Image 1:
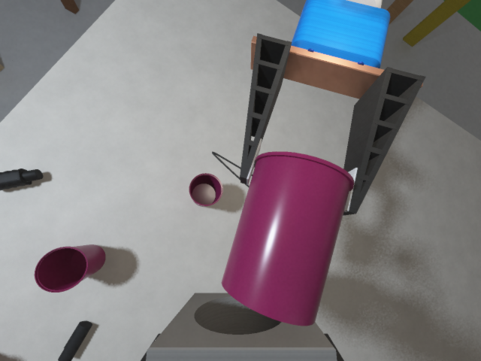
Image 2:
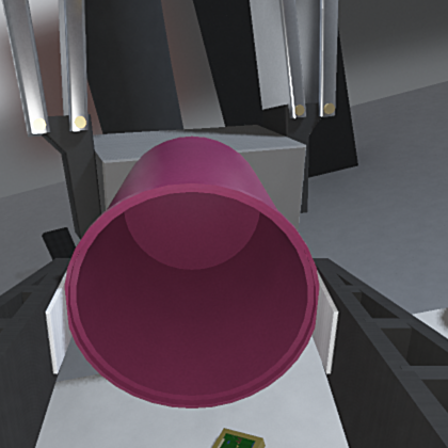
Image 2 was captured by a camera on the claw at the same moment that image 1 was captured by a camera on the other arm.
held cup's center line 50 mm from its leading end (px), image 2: [192, 266]
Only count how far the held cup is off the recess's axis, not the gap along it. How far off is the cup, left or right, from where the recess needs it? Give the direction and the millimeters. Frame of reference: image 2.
14.9 mm left
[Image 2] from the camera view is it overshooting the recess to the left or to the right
to the left
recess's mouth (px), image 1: [240, 310]
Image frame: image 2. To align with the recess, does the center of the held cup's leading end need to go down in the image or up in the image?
down
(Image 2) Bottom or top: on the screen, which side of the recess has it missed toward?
top
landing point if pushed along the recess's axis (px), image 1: [267, 330]
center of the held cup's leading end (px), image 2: [192, 207]
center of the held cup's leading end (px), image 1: [266, 296]
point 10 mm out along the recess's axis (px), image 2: [223, 256]
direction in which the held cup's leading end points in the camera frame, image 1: [-0.31, 0.92, -0.22]
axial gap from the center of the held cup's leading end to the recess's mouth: 15.7 mm
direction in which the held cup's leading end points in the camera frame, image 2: [0.00, -0.39, 0.92]
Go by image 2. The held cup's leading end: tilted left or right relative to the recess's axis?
right
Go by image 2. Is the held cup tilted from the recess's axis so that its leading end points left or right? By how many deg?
right, 18.3 degrees
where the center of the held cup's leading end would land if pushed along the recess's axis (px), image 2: [179, 194]
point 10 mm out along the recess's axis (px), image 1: [240, 293]
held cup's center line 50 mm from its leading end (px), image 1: [290, 208]
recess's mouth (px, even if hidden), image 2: [214, 247]
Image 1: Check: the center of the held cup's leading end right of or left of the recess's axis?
right
